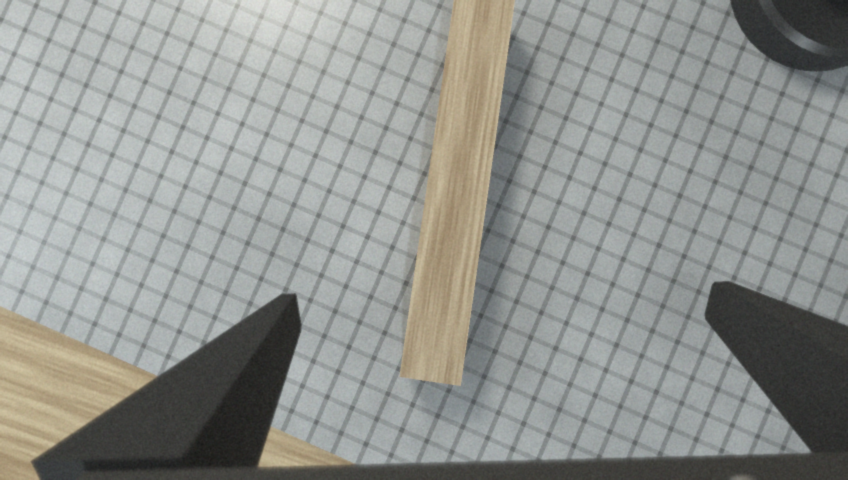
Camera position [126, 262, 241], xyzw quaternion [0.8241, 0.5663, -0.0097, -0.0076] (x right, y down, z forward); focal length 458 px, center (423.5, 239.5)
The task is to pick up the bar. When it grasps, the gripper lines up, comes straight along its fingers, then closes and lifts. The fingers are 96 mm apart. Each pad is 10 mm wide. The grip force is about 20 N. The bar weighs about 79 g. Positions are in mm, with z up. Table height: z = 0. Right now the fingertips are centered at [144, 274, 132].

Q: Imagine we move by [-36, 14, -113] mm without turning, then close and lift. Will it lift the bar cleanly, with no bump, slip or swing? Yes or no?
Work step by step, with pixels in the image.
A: Open fingertips: [365, 199] and [564, 193]
Their height above the table: 19 mm
Way in: clear.
The fingers overlap it by 8 mm from their tips.
Width at the pads: 30 mm
Once gripped, the pads press on it about 10° from head-on.
Weight: about 79 g
Center of mass: [456, 189]
The pads can hold that.
Answer: Yes

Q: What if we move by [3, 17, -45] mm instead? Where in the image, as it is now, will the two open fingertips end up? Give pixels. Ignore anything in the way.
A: [386, 283] and [675, 275]

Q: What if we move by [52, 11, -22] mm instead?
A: [421, 460] and [763, 451]
